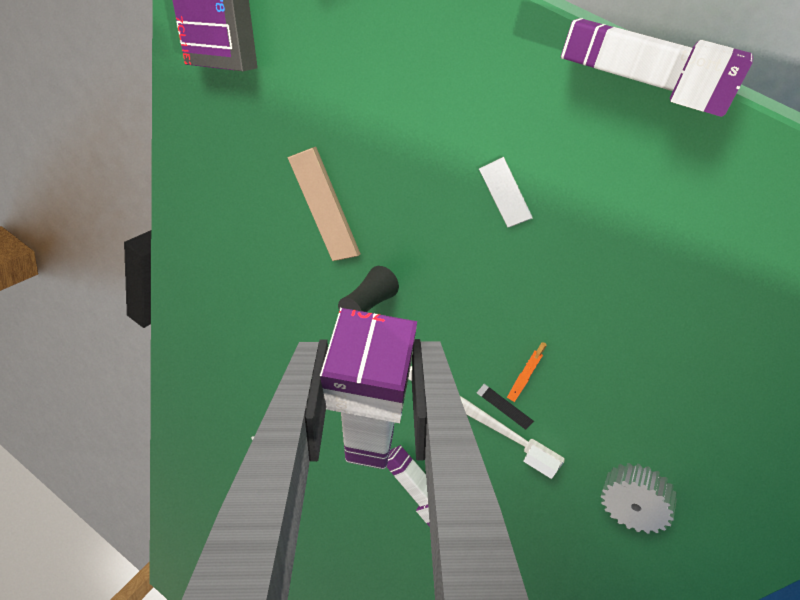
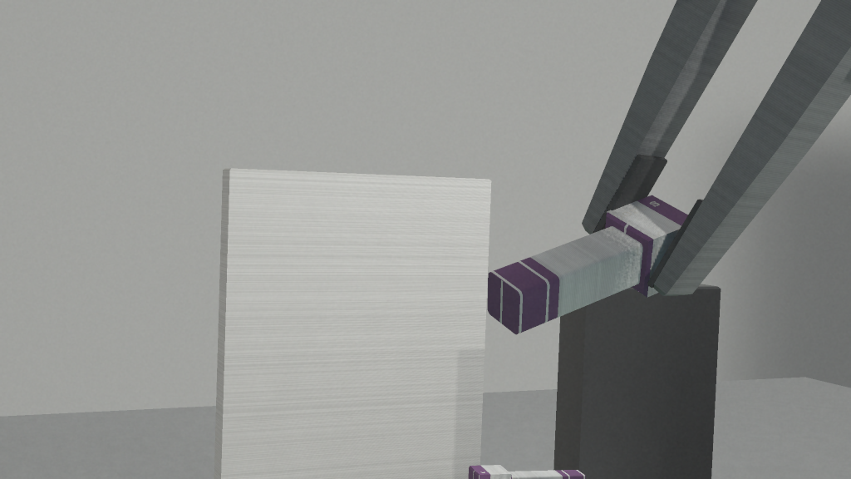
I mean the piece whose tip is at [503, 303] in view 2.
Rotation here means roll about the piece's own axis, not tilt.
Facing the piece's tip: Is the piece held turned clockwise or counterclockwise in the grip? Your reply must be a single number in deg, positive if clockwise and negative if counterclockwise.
-11.0
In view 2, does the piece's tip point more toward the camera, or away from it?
Toward
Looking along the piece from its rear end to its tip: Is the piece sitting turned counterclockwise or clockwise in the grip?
Clockwise
